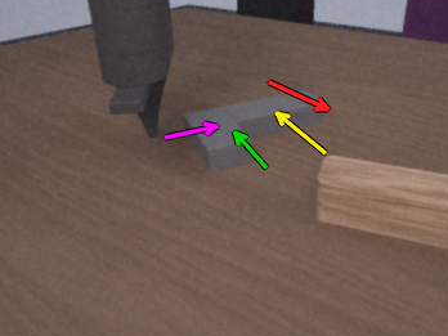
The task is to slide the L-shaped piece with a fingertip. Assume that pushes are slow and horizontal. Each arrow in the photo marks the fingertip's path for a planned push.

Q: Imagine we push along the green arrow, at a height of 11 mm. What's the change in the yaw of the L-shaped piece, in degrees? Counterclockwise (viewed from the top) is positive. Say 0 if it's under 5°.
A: -16
